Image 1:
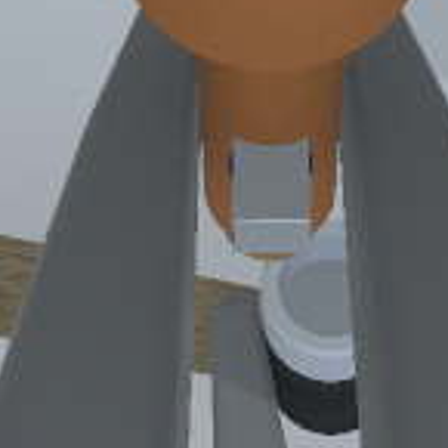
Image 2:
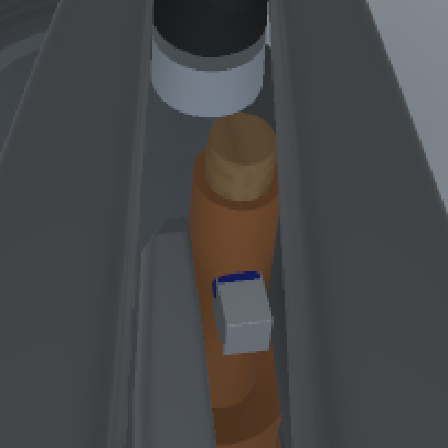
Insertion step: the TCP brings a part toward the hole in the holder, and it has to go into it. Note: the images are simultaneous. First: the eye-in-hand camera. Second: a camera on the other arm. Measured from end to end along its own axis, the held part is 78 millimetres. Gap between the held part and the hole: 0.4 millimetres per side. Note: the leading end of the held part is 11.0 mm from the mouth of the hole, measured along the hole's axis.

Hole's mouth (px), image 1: x=329, y=285
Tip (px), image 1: x=269, y=216
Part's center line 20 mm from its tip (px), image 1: x=270, y=97
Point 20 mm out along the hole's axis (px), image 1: x=330, y=190
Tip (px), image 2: x=242, y=138
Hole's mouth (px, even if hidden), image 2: x=206, y=78
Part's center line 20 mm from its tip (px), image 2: x=228, y=257
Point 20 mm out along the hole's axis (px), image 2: x=200, y=212
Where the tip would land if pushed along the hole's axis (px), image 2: x=247, y=63
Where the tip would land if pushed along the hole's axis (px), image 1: x=272, y=266
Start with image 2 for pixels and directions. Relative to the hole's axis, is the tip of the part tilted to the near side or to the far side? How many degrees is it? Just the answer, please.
Near side, 2°
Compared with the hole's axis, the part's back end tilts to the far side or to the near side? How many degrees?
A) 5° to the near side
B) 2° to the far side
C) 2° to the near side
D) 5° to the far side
B
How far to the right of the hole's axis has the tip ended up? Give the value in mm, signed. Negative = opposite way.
4.2
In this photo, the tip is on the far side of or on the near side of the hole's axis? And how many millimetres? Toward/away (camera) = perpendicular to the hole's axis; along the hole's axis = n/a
Far side, 2.8 mm
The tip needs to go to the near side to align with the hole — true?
Yes
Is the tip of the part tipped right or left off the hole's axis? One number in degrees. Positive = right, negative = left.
2
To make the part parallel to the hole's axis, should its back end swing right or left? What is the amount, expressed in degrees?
Right, 2°
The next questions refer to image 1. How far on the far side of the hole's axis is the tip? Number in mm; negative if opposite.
1.7
